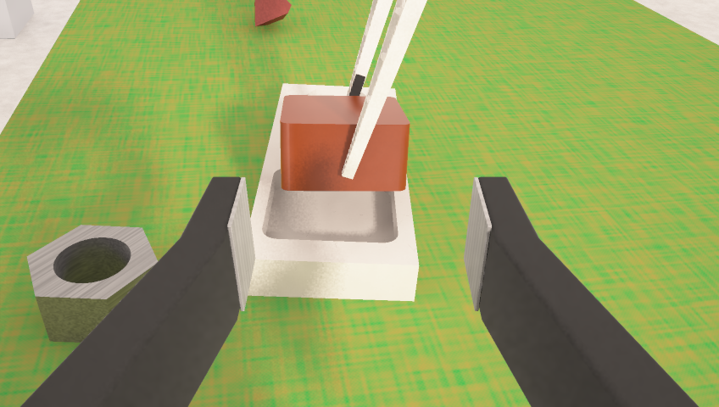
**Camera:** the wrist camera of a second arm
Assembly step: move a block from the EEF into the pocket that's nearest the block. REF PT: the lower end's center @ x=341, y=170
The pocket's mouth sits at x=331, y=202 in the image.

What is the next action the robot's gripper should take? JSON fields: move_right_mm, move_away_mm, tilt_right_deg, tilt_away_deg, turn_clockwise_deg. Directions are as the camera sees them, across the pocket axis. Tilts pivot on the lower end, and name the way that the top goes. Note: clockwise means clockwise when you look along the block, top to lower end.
{"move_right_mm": -3.4, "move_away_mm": -5.7, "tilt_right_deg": 1, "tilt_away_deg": -12, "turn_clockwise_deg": 3}

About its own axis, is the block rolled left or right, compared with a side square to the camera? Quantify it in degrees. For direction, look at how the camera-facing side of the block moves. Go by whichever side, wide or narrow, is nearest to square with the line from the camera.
3° right
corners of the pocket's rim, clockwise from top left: x=274, y=167, x=392, y=172, x=399, y=243, x=260, y=238
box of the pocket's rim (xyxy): [260, 167, 399, 243]
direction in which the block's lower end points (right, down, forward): [-0.03, 0.92, 0.38]
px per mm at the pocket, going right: 2.5
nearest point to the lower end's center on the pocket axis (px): x=332, y=177
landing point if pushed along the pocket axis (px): x=340, y=194
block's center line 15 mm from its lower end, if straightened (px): x=342, y=137
